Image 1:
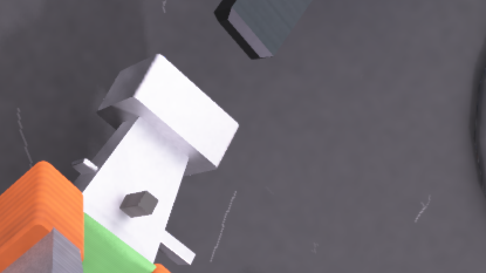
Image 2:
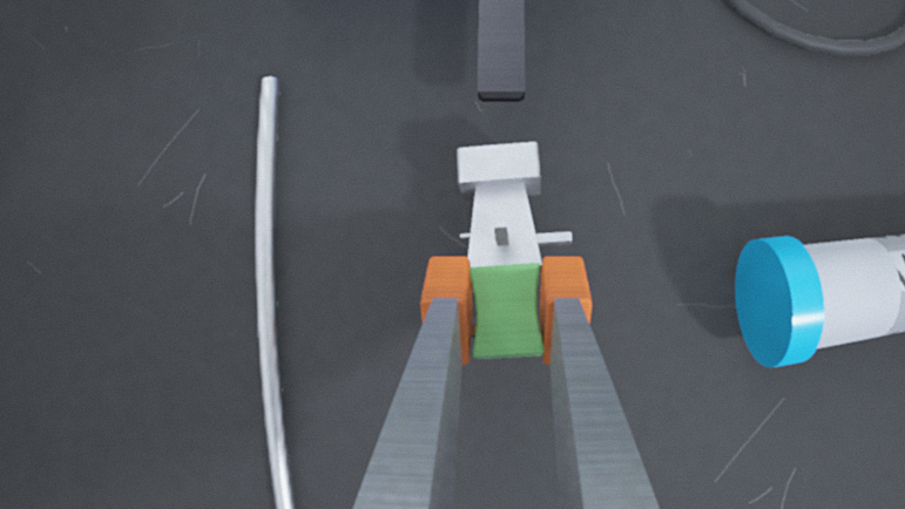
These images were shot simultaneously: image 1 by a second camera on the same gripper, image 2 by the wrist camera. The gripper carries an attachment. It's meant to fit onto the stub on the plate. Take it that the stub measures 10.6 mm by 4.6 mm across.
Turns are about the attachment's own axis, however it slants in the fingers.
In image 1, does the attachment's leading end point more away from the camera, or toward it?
Away
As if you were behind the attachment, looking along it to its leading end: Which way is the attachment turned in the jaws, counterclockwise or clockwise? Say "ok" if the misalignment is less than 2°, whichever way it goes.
Counterclockwise
